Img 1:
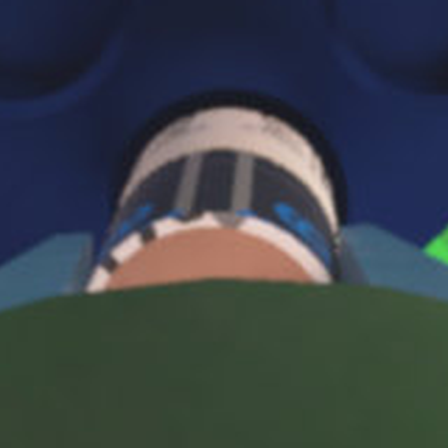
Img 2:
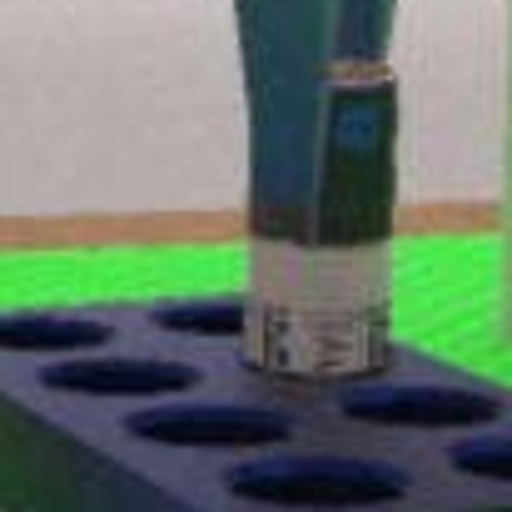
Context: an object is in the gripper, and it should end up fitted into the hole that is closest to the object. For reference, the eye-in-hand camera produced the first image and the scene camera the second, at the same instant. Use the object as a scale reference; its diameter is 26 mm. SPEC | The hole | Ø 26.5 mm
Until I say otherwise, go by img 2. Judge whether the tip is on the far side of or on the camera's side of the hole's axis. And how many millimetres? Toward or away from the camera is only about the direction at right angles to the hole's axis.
Camera's side, 0.1 mm
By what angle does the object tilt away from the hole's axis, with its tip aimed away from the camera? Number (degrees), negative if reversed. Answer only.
3.0
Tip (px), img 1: (229, 209)
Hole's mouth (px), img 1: (229, 206)
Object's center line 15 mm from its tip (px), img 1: (224, 243)
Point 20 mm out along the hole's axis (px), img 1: (232, 248)
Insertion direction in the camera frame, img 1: [-0.02, -0.14, 0.99]
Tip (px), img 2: (316, 355)
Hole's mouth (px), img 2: (315, 360)
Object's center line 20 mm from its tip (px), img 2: (320, 243)
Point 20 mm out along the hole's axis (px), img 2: (319, 246)
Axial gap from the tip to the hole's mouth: 0.8 mm
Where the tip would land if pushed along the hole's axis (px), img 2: (316, 360)
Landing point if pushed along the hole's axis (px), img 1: (229, 208)
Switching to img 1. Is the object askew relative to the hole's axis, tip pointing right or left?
Right
